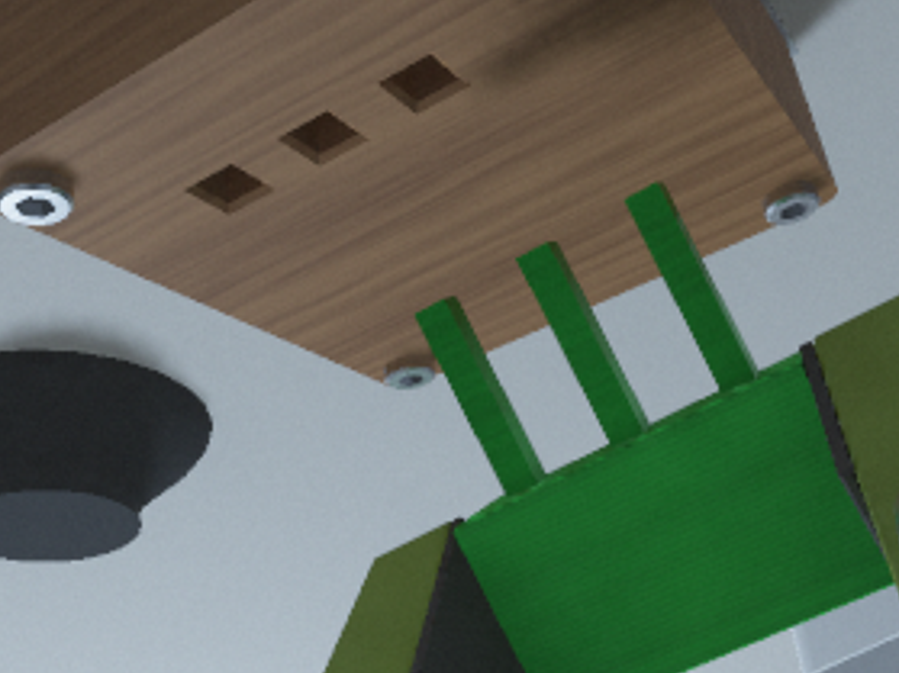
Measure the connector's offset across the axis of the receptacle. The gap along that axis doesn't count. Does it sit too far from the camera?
Yes.

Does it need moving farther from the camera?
No.

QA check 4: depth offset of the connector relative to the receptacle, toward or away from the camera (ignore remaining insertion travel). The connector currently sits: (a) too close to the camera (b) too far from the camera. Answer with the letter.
b

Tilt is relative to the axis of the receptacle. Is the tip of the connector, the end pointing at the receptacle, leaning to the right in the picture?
No

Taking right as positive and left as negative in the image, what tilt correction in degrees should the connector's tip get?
16°

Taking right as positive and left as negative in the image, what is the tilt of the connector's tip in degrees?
-16°

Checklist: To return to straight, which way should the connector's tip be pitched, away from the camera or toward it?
The tip should be pitched 22° away from the camera.

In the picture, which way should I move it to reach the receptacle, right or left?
left

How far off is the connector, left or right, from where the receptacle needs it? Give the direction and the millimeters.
18.2 mm right
